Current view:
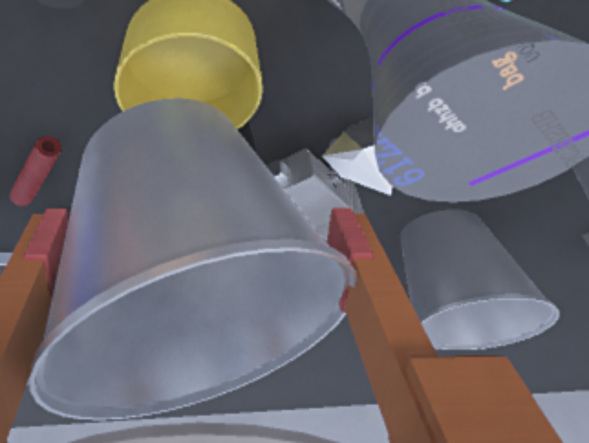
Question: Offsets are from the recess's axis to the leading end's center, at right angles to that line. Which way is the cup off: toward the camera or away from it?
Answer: Away from the camera, 3.5 mm.
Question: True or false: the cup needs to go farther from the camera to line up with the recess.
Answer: False
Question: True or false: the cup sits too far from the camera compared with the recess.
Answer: True
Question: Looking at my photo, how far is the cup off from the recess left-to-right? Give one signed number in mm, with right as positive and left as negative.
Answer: -8.2 mm
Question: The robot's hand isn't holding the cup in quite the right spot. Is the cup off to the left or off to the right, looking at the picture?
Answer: It's off to the left.
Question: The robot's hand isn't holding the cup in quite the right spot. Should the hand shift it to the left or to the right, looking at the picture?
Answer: It should shift it to the right.
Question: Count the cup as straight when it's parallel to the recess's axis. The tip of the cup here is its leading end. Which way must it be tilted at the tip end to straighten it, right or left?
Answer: right
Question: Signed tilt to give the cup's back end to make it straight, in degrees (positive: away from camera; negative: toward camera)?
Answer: +4°
